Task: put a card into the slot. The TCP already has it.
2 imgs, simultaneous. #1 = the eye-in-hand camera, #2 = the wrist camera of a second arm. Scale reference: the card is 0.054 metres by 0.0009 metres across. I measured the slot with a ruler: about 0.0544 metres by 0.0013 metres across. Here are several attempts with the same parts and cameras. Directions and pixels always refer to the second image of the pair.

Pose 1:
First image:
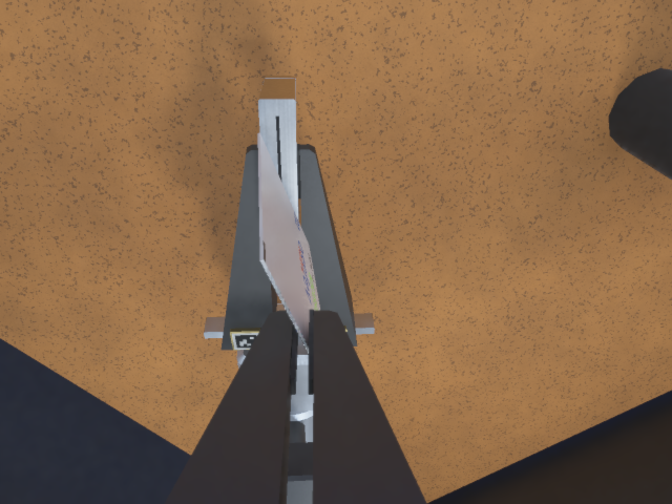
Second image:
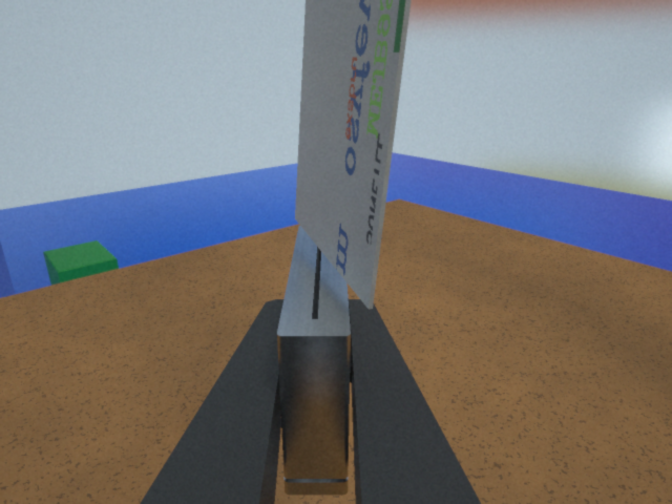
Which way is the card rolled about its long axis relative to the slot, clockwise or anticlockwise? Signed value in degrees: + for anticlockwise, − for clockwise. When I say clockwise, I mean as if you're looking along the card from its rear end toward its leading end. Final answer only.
+19

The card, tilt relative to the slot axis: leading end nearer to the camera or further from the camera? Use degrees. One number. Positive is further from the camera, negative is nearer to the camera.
+1

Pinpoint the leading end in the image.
(326, 255)

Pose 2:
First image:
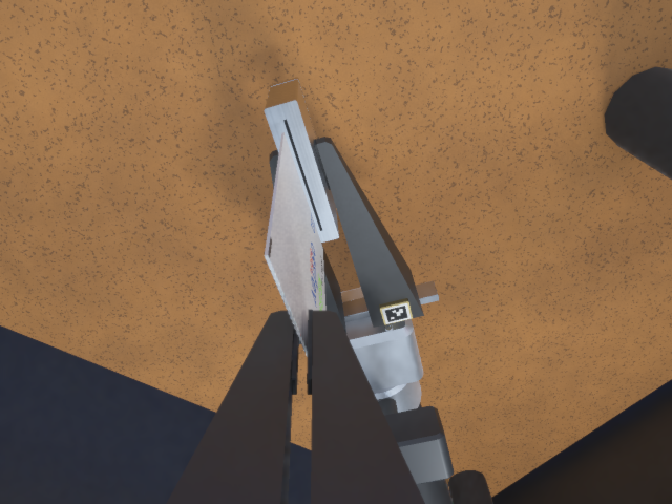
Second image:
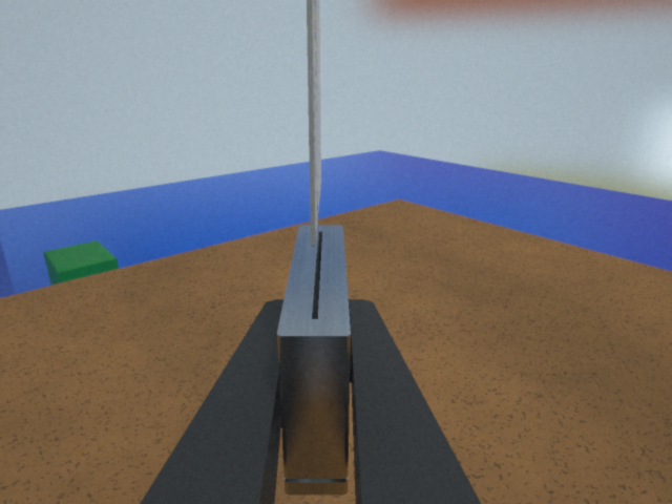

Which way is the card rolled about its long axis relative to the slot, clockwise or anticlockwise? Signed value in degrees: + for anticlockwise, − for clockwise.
0

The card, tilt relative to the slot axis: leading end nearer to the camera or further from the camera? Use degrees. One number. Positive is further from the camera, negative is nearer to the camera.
0

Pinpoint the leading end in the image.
(317, 207)

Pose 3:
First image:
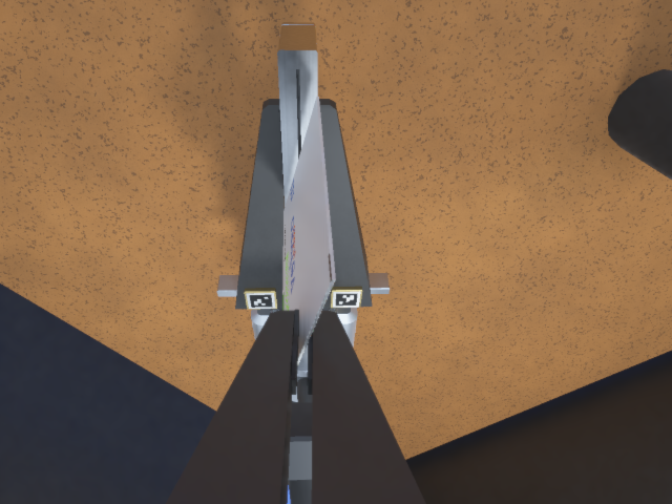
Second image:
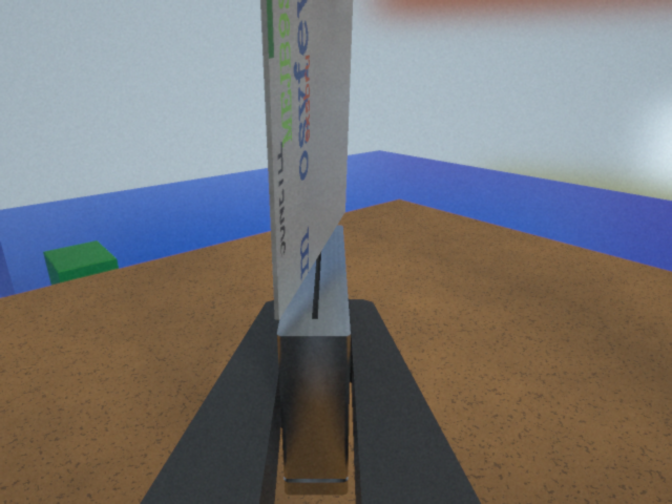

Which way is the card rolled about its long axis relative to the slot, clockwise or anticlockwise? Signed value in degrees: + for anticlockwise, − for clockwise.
-15

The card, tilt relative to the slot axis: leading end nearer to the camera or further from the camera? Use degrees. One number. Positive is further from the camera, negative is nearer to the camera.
+7

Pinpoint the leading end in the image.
(317, 255)

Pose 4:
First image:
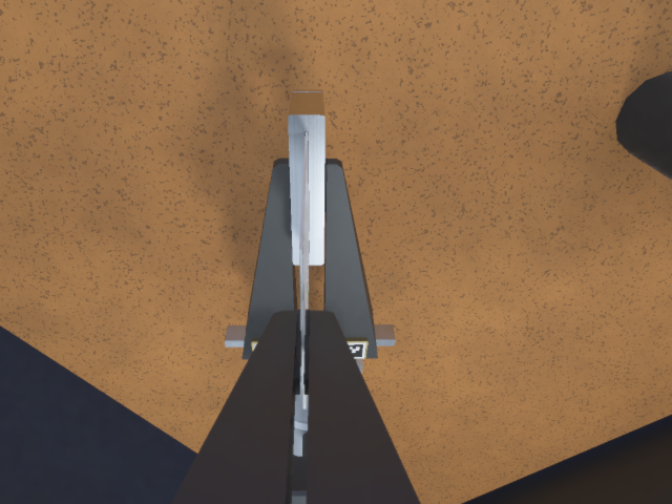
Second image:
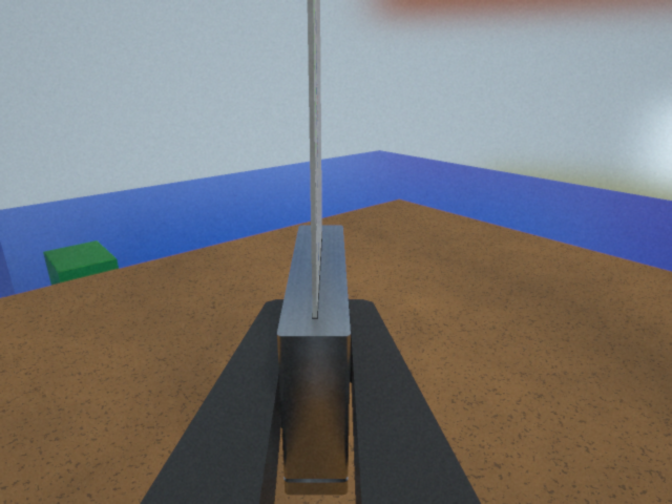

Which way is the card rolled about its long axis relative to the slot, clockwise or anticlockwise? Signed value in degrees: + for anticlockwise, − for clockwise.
0

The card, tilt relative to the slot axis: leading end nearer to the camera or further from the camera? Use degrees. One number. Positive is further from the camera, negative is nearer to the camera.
0

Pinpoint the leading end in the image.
(318, 265)
